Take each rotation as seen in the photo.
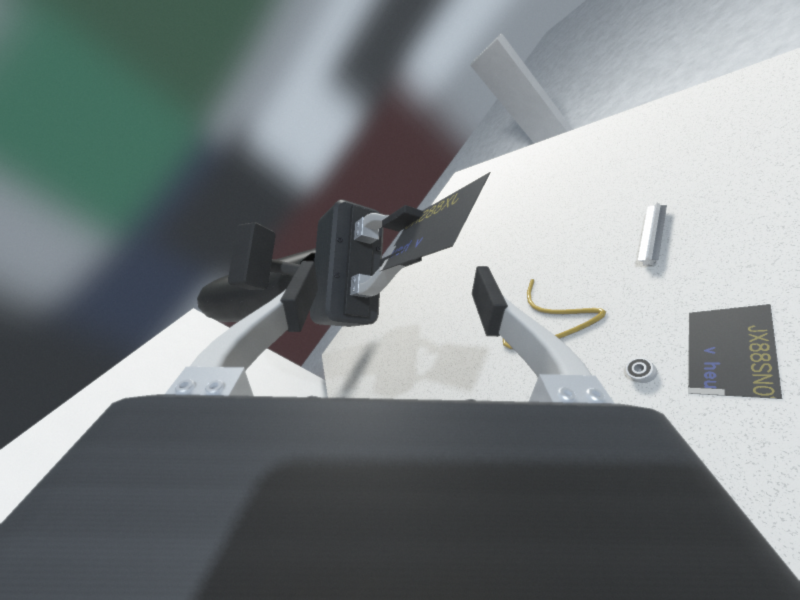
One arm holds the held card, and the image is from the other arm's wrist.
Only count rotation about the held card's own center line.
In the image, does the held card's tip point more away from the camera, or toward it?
toward

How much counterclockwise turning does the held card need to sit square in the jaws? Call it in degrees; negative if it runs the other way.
27
